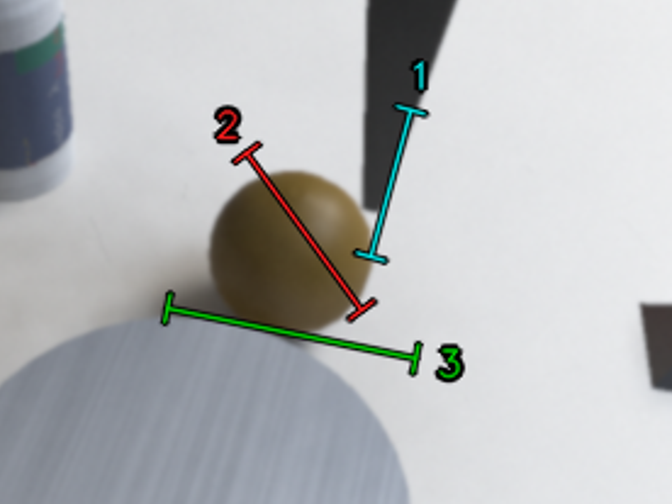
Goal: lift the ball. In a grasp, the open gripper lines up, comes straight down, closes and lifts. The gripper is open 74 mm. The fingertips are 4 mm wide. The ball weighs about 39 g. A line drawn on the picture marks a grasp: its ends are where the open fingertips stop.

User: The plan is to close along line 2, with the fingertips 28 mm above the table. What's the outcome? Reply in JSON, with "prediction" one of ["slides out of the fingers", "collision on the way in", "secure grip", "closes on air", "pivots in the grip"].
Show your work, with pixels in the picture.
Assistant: Open fingertips: (246, 153) and (361, 310)
Way in: clear.
The fingers overlap it by 22 mm from their tips.
Width at the pads: 48 mm
Once gripped, the pads press on it about 15° from head-on.
Weight: about 39 g
Center of mass: (290, 252), 7 mm horizontally from the middle of where it's gripped
The pads can hold that.
Answer: {"prediction": "secure grip"}
